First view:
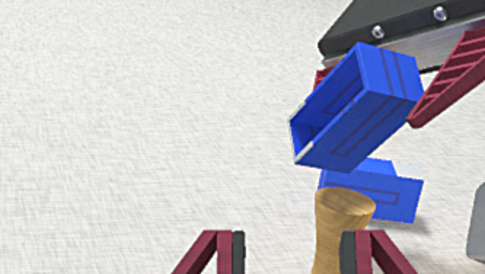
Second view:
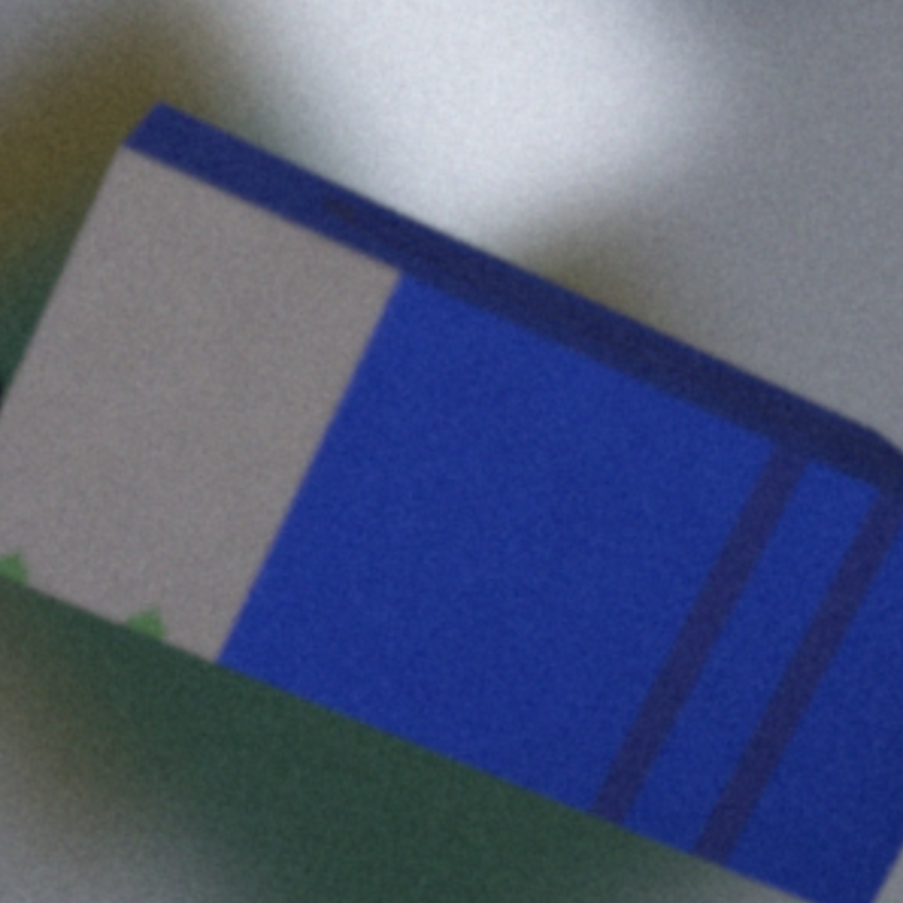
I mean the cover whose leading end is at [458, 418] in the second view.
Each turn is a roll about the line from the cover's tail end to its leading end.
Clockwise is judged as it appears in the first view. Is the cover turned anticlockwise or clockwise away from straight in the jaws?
anticlockwise

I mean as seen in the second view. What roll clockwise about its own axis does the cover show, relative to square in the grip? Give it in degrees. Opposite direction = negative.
25

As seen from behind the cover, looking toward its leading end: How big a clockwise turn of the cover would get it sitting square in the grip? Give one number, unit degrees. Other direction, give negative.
-25

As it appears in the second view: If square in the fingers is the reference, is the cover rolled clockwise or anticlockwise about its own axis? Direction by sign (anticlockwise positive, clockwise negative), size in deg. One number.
-25

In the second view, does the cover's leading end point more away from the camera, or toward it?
away
